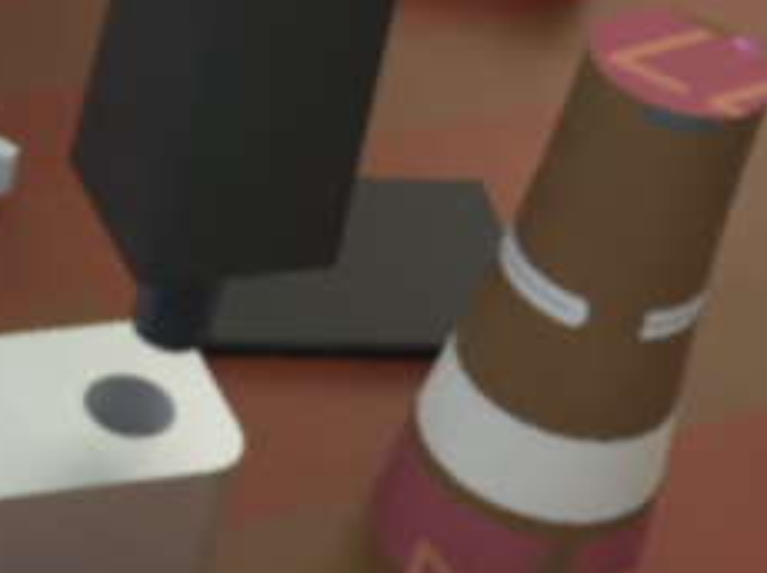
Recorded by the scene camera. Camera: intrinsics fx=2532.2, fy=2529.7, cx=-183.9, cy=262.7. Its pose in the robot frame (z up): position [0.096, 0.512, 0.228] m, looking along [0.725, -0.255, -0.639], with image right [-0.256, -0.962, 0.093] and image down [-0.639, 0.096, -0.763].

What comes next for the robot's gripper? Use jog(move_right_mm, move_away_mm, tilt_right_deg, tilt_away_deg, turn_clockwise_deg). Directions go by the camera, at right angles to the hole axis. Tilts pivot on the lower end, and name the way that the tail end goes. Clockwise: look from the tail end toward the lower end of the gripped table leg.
jog(-2.5, -2.4, 0, 0, 0)

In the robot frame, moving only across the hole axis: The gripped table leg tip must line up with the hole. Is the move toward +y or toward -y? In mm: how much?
+y, 3 mm

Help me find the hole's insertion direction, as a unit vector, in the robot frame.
[0.00, 0.00, -1.00]

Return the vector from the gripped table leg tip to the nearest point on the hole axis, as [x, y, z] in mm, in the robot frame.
[-0.8, 3.4, 0.0]
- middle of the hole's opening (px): [130, 405]
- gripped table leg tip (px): [170, 328]
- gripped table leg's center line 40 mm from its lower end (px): [236, 57]
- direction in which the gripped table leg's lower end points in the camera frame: [-0.09, 0.76, 0.64]
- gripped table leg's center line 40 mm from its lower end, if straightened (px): [236, 57]
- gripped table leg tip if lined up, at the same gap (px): [146, 336]
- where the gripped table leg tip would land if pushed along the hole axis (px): [153, 398]
